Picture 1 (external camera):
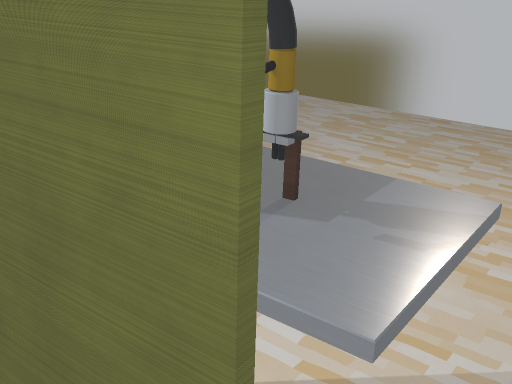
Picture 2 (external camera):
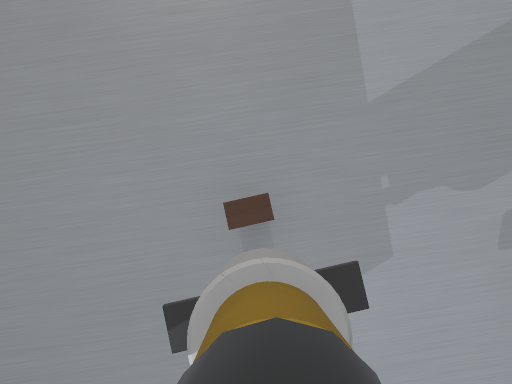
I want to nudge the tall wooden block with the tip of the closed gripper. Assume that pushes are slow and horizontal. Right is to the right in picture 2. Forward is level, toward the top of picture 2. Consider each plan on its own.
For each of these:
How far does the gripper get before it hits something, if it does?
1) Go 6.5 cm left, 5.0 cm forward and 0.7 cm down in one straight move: About 3.7 cm
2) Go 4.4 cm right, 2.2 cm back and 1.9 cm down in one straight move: All the way
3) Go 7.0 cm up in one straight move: All the way
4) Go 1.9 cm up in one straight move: All the way
